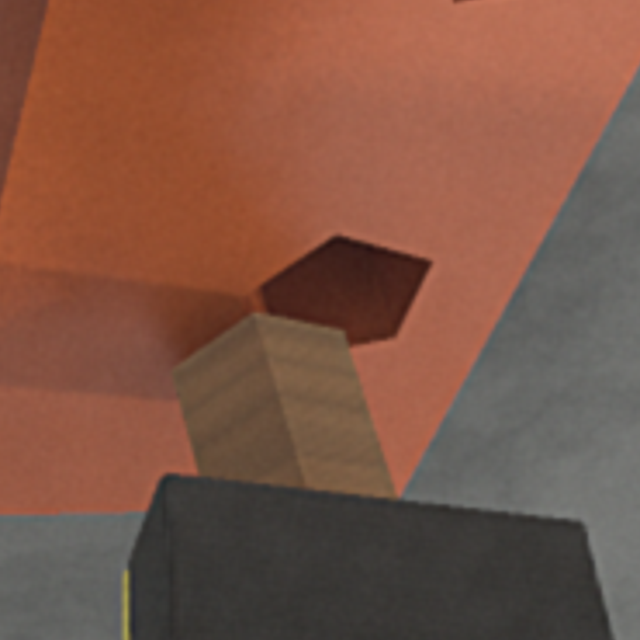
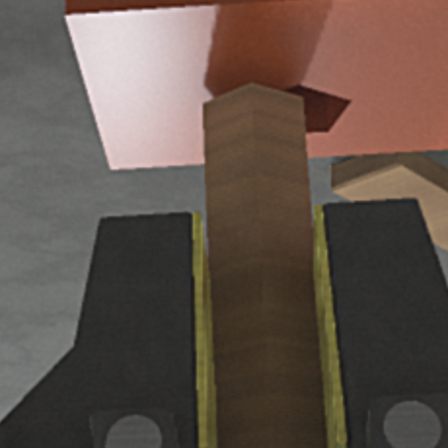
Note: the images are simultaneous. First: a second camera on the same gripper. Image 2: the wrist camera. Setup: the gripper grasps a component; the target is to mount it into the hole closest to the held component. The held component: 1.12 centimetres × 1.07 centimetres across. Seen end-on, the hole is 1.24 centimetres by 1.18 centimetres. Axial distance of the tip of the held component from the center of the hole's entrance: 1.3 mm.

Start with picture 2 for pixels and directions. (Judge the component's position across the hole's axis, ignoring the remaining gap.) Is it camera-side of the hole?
Yes.
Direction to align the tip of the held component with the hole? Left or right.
Right
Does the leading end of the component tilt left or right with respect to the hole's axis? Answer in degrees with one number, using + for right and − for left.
0
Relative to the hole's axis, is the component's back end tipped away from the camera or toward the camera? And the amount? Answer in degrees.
Away, 2°
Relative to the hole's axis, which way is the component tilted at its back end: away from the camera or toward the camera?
Away
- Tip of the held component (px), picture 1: (258, 367)
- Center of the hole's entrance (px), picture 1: (337, 300)
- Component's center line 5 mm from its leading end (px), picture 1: (277, 430)
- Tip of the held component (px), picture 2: (252, 107)
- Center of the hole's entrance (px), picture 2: (297, 112)
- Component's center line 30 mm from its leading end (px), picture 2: (267, 369)
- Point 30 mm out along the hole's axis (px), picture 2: (318, 363)
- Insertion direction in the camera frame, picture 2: [-0.03, -0.89, 0.45]
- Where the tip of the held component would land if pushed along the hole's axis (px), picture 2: (252, 98)
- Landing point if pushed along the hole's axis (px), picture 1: (254, 351)
